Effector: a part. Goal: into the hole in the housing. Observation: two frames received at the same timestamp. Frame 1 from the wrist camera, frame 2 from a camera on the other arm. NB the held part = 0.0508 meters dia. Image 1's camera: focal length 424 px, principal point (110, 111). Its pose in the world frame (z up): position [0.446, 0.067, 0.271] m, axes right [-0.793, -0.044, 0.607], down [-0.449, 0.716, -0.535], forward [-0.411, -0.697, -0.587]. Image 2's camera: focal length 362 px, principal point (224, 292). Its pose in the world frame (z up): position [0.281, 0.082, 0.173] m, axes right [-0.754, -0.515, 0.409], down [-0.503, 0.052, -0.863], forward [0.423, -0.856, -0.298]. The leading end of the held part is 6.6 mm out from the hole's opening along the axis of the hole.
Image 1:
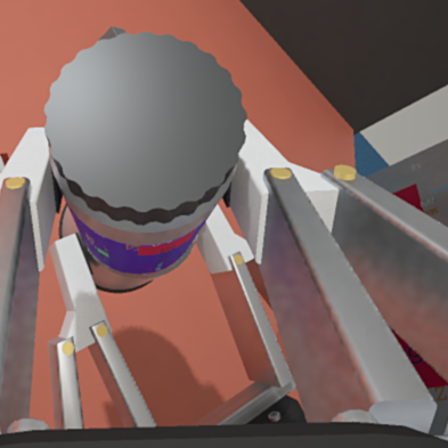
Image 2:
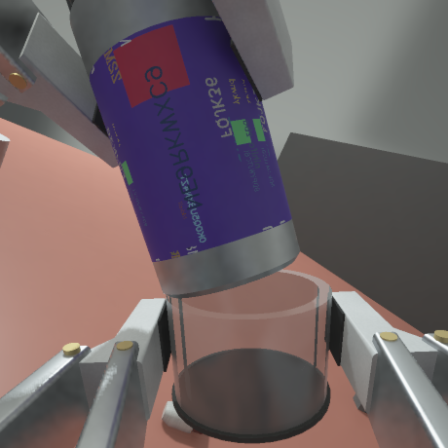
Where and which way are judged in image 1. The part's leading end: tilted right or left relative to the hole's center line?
right
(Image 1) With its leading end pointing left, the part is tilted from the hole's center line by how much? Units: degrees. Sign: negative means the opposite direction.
-16
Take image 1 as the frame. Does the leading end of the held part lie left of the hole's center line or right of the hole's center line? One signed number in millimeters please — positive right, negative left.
-3.5
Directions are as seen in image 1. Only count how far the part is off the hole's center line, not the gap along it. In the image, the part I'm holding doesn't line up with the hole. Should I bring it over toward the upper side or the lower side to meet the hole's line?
upper
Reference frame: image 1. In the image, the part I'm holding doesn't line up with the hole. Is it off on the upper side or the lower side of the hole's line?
lower
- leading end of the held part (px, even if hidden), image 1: (136, 218)
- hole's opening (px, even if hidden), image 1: (139, 209)
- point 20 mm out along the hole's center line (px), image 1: (152, 196)
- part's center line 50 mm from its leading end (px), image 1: (139, 181)
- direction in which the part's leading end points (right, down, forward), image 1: [0.03, 0.47, 0.88]
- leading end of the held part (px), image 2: (231, 274)
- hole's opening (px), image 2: (247, 288)
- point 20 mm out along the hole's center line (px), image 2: (246, 235)
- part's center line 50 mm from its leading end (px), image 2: (189, 132)
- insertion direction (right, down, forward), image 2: [0.04, 0.95, 0.31]
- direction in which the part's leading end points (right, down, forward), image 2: [0.29, 0.94, 0.20]
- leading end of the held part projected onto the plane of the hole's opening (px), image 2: (232, 292)
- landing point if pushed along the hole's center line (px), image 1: (132, 222)
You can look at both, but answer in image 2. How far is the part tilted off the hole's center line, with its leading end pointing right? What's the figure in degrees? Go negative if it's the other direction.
+15
